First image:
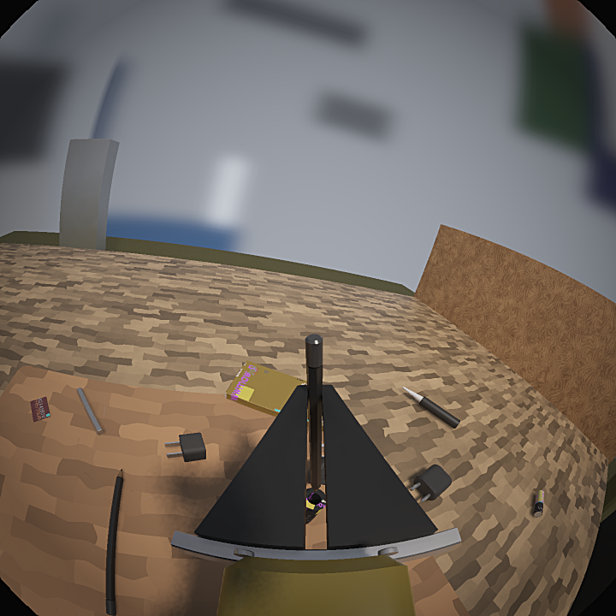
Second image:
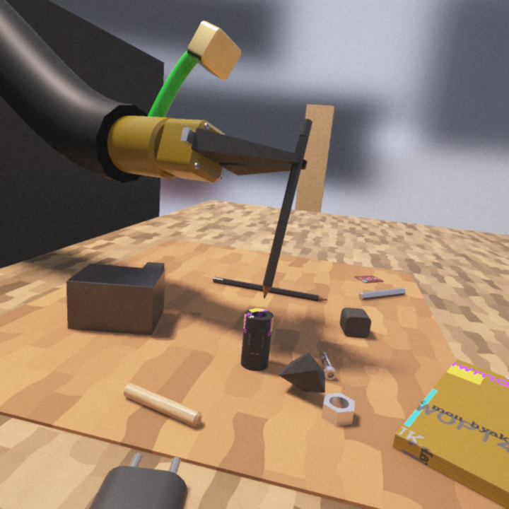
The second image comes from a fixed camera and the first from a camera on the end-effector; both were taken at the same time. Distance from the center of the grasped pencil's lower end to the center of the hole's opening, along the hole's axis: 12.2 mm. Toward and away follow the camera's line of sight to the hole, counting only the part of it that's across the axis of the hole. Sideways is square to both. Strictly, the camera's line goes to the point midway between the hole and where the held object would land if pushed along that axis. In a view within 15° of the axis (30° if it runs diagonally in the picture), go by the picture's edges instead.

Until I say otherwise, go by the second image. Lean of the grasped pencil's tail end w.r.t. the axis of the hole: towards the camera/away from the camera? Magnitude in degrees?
15 deg away
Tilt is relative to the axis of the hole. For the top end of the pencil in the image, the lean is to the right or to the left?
right
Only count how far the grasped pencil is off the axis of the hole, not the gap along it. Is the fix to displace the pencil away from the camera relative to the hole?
No
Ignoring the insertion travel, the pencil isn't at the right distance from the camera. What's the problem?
It's too far from the camera.
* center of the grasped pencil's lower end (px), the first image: [315, 491]
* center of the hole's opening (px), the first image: [314, 498]
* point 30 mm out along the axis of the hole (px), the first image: [326, 483]
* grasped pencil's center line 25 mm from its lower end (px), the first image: [315, 476]
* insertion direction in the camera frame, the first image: [-0.27, 0.89, 0.38]
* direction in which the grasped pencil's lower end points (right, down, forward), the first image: [0.03, 0.92, 0.39]
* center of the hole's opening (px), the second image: [259, 314]
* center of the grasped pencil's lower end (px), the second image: [264, 298]
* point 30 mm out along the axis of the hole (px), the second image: [263, 276]
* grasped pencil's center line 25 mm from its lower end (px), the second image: [271, 266]
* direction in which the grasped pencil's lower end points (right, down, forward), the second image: [-0.24, 0.97, -0.01]
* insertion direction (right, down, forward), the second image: [-0.09, 0.96, 0.25]
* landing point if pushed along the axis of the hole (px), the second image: [262, 313]
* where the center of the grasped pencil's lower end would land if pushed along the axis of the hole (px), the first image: [311, 497]
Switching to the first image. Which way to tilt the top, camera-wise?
Away from the camera.
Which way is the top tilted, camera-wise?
Toward the camera.
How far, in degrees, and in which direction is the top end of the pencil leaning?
14° to the left
